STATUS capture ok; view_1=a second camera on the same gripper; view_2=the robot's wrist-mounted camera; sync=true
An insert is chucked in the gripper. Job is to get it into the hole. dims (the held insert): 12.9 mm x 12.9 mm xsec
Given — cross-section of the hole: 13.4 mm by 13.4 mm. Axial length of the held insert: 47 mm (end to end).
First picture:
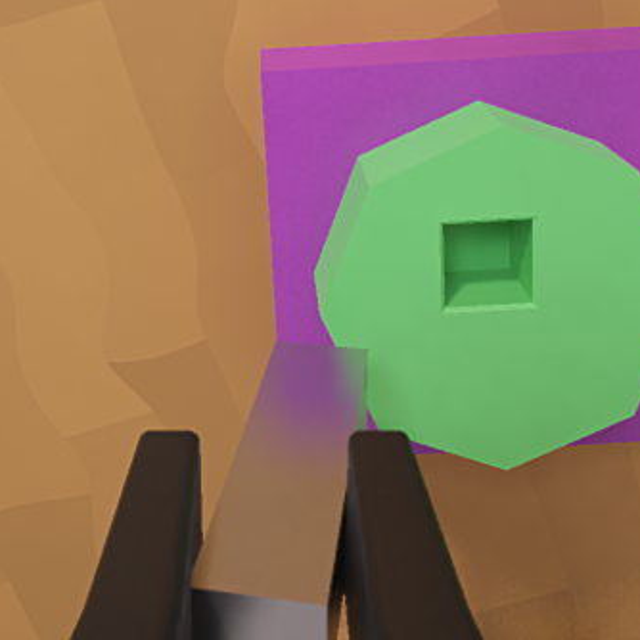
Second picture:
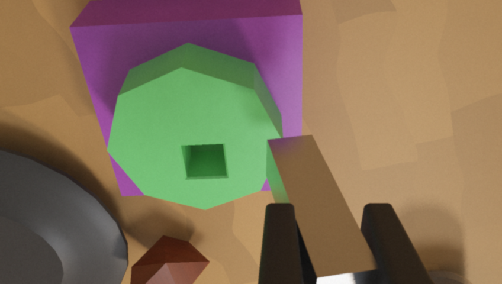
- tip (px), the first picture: (321, 387)
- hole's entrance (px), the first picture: (489, 265)
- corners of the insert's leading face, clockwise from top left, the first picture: (276, 340), (368, 349), (366, 433), (275, 423)
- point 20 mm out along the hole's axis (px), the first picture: (526, 325)
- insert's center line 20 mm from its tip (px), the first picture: (300, 474)
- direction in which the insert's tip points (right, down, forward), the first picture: [0.18, -0.21, 0.96]
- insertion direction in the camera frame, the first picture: [-0.01, -0.20, 0.98]
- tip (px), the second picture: (288, 155)
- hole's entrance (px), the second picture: (204, 162)
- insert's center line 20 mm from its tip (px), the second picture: (308, 203)
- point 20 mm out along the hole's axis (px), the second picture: (198, 206)
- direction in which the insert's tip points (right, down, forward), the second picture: [-0.18, -0.58, 0.79]
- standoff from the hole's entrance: 12.3 mm
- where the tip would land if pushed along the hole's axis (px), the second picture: (286, 130)
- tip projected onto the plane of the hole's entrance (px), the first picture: (316, 345)
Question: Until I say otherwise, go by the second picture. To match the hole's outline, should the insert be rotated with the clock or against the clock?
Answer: against
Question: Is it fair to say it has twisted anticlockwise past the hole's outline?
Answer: No
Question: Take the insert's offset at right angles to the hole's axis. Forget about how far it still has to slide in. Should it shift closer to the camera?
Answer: No
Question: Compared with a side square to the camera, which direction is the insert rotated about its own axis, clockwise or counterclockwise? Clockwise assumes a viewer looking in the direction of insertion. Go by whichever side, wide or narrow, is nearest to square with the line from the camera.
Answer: clockwise
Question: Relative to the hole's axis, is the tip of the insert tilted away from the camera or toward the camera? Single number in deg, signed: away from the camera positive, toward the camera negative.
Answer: 1
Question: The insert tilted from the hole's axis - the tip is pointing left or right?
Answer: left
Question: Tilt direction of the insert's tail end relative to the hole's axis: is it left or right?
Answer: right
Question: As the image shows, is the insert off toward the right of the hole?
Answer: Yes
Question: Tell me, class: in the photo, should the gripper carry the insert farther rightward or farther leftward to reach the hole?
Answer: It should carry it farther leftward.
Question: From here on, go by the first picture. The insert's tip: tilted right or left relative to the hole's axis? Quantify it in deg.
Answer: 11° right
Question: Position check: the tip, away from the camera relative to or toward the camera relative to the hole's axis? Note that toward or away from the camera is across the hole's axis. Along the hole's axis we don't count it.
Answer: away
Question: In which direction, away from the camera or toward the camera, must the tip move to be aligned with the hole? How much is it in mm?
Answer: 3.6 mm toward
